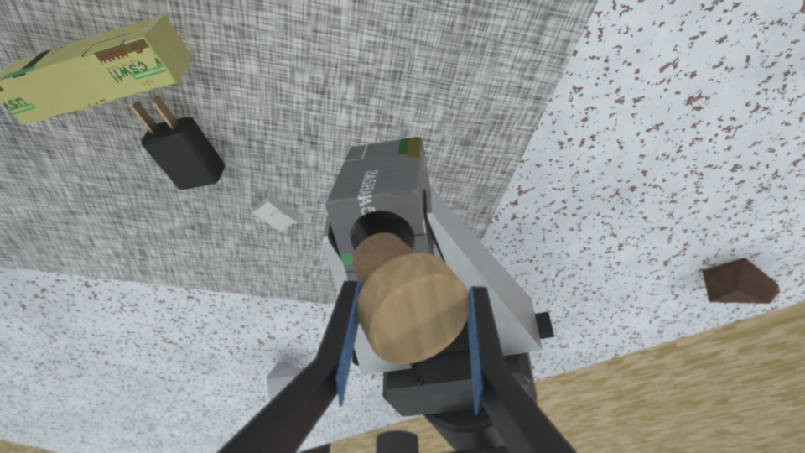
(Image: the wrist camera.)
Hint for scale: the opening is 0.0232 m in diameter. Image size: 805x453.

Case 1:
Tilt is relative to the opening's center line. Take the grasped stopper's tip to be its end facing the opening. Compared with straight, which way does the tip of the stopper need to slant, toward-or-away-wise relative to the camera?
Toward the camera
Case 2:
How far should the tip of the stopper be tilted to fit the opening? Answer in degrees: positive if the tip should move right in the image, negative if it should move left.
+26°
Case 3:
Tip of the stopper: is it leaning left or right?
Left.
